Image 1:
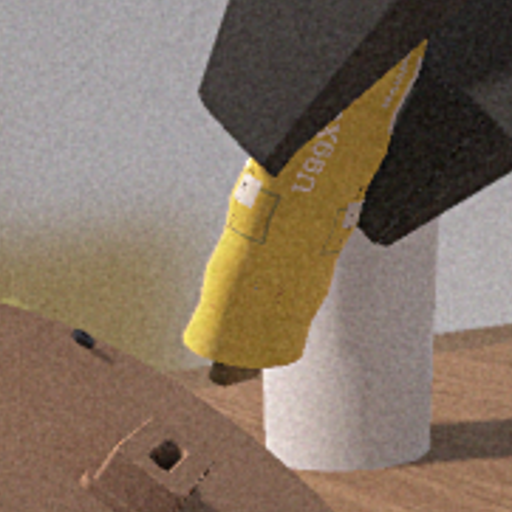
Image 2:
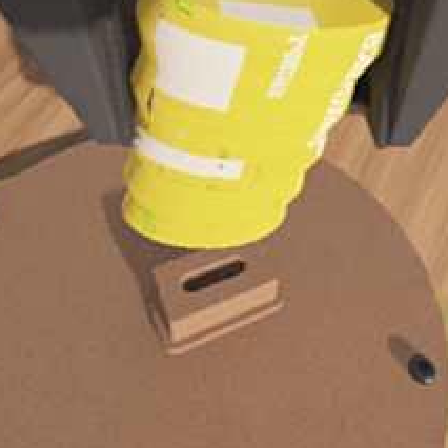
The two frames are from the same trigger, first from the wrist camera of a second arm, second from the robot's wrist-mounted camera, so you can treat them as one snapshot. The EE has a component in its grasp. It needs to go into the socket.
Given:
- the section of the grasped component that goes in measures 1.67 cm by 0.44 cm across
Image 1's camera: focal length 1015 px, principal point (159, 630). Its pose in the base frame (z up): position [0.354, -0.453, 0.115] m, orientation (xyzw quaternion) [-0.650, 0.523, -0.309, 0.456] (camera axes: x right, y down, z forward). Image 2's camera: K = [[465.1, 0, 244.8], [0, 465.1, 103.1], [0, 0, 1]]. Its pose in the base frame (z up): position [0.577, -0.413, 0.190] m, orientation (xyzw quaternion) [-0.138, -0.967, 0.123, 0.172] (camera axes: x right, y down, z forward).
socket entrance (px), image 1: (168, 454)
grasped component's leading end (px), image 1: (233, 377)
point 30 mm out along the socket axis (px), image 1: (256, 332)
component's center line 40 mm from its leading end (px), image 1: (312, 167)
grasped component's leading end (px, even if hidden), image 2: (201, 222)
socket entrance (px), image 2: (214, 273)
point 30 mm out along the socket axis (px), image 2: (214, 191)
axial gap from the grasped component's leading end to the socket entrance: 19.9 mm
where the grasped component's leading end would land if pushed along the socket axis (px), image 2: (202, 273)
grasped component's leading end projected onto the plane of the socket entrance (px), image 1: (177, 454)
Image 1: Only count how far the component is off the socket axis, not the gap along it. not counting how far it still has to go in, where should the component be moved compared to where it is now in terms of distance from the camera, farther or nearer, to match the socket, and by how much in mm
nearer, 2.6 mm
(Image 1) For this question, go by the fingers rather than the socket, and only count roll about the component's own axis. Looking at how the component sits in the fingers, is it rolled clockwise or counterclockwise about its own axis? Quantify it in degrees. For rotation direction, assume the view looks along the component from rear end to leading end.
counterclockwise, 9°
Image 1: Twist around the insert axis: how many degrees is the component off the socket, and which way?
16°, clockwise
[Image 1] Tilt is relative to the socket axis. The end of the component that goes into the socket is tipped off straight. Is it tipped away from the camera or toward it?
away
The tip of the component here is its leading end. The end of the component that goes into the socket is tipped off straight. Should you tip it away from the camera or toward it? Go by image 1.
toward
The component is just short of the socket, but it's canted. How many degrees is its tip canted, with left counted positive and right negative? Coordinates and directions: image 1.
-15°
